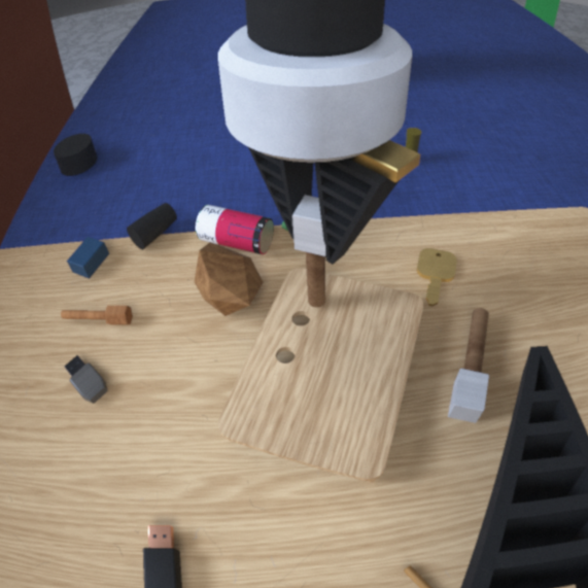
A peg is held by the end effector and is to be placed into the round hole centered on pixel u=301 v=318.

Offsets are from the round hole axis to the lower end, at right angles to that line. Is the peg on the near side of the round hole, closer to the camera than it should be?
No
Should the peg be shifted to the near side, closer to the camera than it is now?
Yes
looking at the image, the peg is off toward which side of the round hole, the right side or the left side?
the right side
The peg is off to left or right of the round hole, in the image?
Right
